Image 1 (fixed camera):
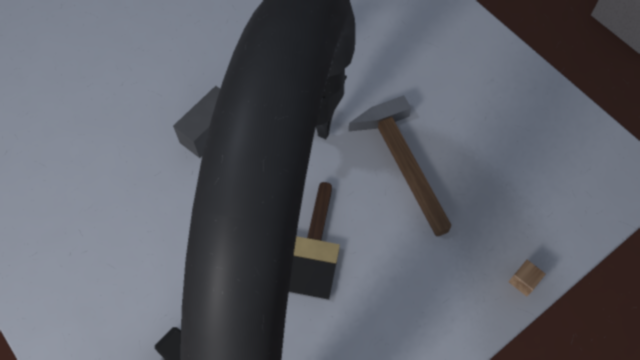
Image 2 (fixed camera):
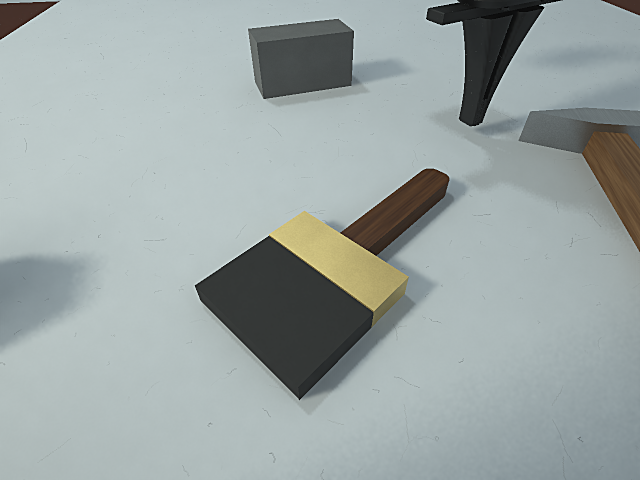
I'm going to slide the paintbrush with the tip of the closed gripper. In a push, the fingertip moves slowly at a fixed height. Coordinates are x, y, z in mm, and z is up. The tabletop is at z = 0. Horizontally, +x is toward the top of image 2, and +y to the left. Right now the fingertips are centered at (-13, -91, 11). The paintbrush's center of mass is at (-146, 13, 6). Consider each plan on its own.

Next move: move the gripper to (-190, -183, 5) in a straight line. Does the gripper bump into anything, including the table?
Yes

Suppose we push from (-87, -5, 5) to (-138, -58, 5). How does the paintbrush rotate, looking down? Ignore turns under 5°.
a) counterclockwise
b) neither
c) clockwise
c

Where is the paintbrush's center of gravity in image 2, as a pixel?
(336, 261)

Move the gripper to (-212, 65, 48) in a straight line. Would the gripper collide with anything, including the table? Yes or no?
No

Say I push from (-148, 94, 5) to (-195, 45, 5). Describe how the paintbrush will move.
It slides, and turns counterclockwise by about 30° (seen from above).

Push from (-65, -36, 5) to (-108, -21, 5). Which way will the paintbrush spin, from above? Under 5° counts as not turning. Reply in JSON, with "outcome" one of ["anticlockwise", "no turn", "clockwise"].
{"outcome": "clockwise"}
